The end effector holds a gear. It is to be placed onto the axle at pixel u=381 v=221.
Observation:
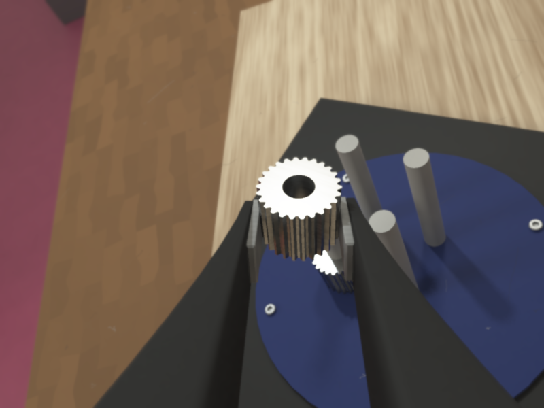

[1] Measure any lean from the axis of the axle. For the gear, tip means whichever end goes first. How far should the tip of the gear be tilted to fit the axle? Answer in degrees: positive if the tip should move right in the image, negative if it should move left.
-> +17.7°

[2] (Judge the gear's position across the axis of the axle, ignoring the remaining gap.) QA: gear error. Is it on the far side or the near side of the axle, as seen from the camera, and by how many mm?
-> Near side, 8 mm

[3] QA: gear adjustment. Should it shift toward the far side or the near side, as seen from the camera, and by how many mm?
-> Far side, 8 mm
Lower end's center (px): (300,229)
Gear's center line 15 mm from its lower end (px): (299,197)
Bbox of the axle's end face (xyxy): [368, 210, 395, 232]
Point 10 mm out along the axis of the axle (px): (376,205)
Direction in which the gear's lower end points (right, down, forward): [0.06, 0.67, 0.74]
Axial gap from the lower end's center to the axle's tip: 26 mm
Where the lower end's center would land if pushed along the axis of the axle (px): (323,268)
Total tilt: 17.7 deg
